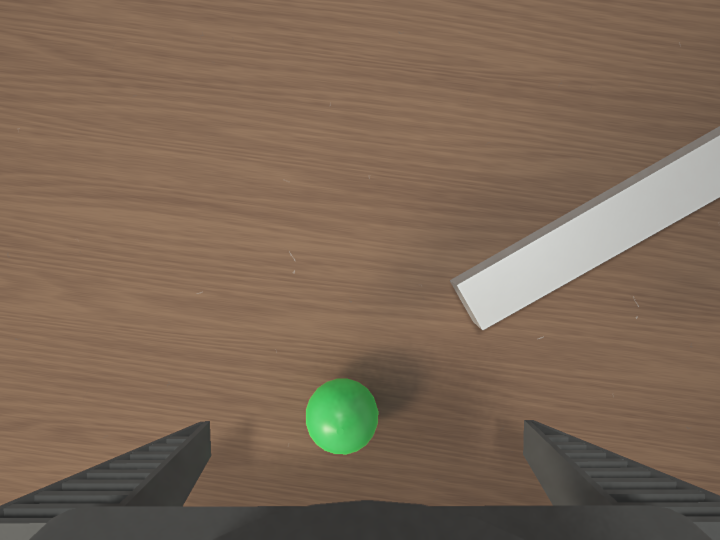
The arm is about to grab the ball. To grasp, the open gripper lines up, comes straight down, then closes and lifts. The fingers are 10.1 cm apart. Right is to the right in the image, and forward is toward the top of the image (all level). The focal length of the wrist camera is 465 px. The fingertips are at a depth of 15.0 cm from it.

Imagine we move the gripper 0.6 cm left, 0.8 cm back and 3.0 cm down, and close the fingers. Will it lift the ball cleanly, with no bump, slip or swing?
No
